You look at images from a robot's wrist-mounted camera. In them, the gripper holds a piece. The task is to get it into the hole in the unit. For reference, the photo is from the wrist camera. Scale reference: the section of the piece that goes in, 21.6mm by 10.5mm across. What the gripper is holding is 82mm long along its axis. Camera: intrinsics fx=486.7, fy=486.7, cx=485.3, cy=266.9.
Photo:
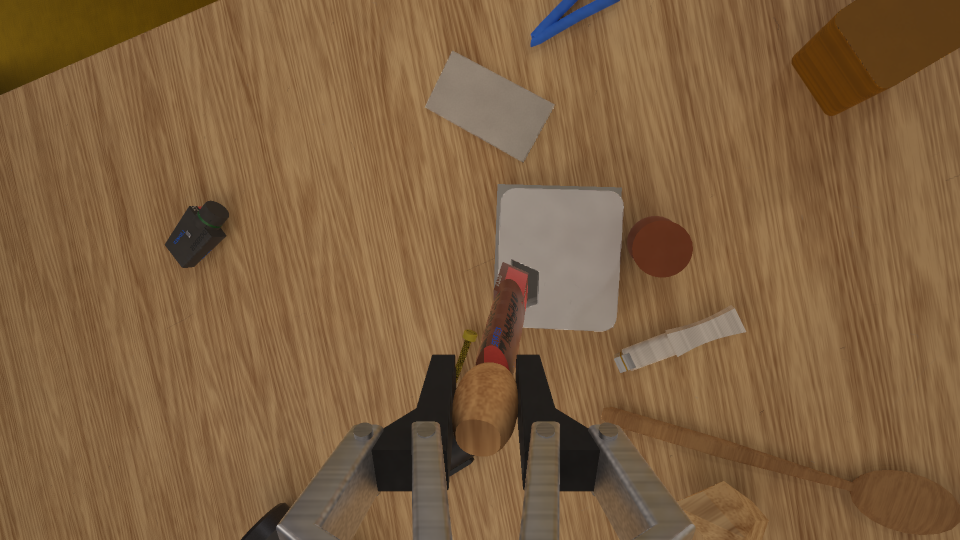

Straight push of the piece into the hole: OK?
No. Tilt the piece's tail end 5.5 degrees right and 21.3 degrees up in the image, pivoting on its tip. Shift the piece 3.7 mm right and 4.4 mm down in the image. Then push it straight in.
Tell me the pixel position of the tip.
[515, 285]
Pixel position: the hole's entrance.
[524, 287]
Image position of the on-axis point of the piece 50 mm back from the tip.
[496, 361]
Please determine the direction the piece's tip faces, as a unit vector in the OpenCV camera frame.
[0.17, -0.46, 0.87]
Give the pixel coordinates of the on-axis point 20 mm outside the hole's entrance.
[524, 294]
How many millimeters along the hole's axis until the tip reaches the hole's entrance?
Hard to tell when looking along the axis: probably 18 to 41 mm. A look from the side would help.
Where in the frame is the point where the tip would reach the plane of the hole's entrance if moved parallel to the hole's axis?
[516, 277]
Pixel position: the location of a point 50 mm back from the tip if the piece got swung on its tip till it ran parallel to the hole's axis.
[511, 308]
